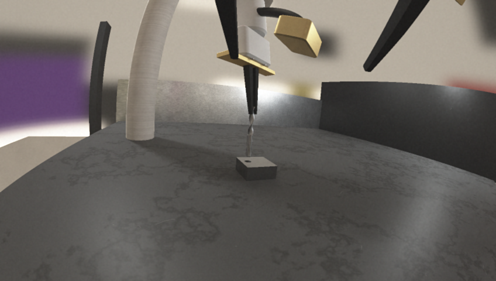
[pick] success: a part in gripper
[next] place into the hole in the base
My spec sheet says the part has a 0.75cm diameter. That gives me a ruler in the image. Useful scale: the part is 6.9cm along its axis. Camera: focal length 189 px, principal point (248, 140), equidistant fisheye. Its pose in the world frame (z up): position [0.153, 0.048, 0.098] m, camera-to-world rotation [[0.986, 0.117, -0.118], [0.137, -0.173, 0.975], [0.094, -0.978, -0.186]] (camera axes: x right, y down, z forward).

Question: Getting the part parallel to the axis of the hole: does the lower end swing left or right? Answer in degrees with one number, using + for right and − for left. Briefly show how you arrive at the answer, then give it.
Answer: Lower end at (248, 156)
50 mm back along its center line: (251, 120)
If it were straight, that would be at (251, 120)
The difference has a component of 0.1 px left
At about 0.74 px/mm, that's 0.1 / 0.74 = 0.1 mm
Its top leans asin(0.1 / 50) = 0° that way
=> 0

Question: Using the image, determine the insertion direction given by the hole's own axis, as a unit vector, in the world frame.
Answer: [0.00, 0.00, -1.00]

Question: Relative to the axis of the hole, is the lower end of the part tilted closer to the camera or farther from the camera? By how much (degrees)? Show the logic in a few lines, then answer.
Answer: If it were straight, the part would be seen about 75° from end-on
It's seen about 75° from end-on
Its top leans 75 - 75 = 0°
=> 0°

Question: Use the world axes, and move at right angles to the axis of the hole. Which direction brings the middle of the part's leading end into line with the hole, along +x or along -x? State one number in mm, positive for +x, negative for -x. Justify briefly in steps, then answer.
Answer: Move right ≈ 0.4 mm, along [0.99, 0.11, 0.00]
Move farther from the camera ≈ 0.7 mm, along [-0.11, 0.99, 0.00]
x: 0.4 × 0.99 + 0.7 × -0.11 = 0.3 mm
=> 0.3

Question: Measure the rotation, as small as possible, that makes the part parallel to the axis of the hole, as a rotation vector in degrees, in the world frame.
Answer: [0, 0, 0]

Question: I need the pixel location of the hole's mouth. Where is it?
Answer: (247, 161)

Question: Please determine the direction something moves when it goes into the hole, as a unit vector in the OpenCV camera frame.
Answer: [-0.09, 0.98, 0.19]

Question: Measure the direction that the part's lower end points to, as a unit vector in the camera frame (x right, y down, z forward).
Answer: [-0.09, 0.98, 0.18]

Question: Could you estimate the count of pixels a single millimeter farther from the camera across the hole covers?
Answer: 0.2

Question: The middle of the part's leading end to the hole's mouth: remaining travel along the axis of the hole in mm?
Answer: 7.9 mm

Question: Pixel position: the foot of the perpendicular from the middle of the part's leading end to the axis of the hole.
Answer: (248, 156)

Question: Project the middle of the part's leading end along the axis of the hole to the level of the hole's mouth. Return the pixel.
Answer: (247, 161)
